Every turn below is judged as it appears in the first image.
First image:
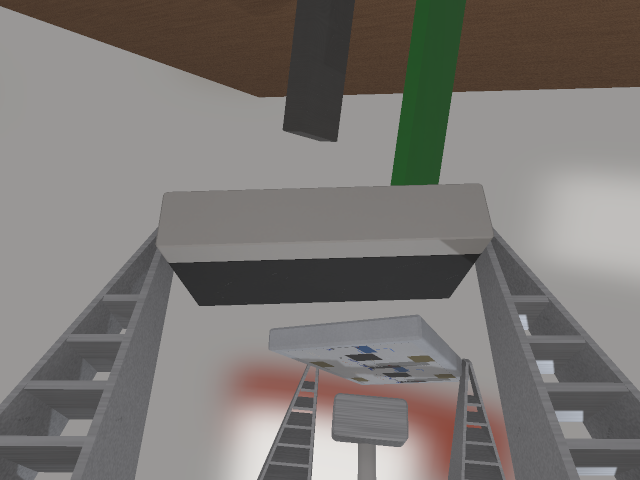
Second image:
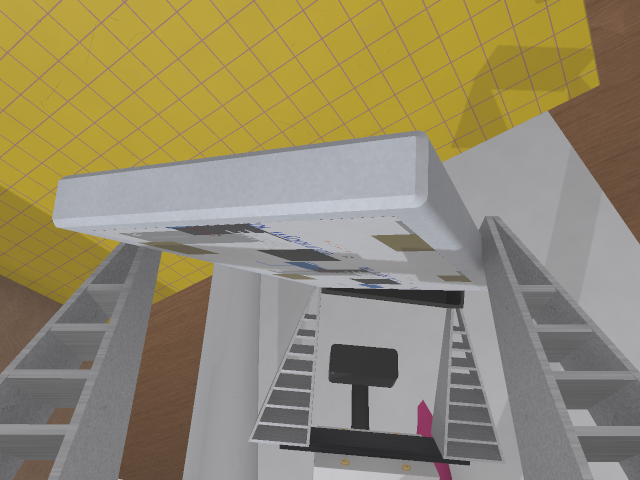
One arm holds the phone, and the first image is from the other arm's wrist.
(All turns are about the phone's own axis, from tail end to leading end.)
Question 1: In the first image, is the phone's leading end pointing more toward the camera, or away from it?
toward
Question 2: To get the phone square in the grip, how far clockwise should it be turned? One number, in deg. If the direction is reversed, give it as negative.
+4
